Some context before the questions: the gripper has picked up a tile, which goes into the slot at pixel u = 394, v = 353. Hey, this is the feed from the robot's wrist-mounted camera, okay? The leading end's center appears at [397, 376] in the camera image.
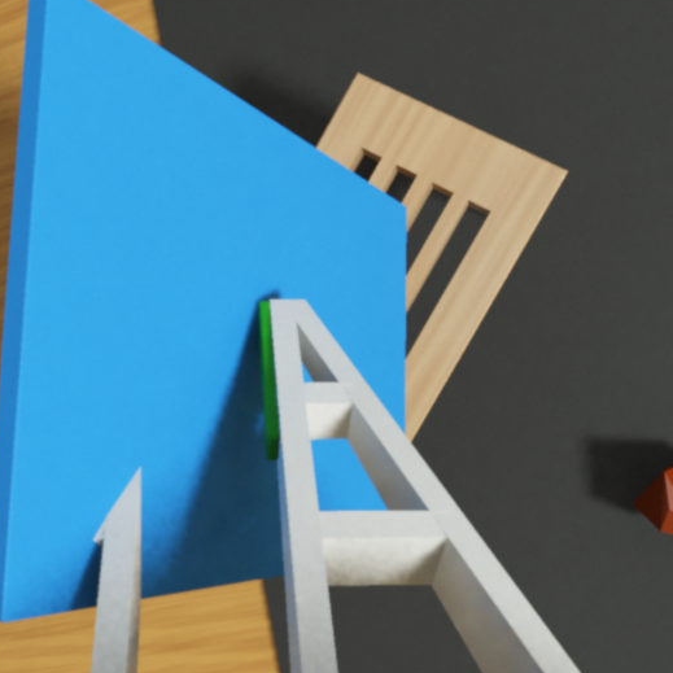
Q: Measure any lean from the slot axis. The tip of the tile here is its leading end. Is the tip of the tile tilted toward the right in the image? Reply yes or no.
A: yes
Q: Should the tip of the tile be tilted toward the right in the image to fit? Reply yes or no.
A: no
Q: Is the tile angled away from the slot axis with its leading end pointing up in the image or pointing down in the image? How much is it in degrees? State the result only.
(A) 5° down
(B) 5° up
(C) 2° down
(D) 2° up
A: A
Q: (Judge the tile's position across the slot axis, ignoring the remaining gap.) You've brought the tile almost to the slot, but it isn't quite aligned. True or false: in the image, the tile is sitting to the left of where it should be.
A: False
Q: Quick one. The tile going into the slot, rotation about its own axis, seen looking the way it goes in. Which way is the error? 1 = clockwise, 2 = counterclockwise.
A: 2
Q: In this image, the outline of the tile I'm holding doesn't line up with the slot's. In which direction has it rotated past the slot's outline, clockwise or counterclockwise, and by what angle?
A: Counterclockwise, 30°.
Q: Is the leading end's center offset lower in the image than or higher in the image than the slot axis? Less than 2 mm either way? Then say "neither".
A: lower
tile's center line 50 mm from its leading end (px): [263, 342]
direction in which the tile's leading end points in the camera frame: [0.56, 0.15, 0.81]
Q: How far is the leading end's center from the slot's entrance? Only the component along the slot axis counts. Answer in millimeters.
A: Can't tell exactly when looking along the axis: roughly 0 to 15 mm. A look from the side would settle it.
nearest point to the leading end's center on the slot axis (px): [391, 352]
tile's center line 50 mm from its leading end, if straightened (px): [375, 373]
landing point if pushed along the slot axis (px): [400, 376]
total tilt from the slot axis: 20°
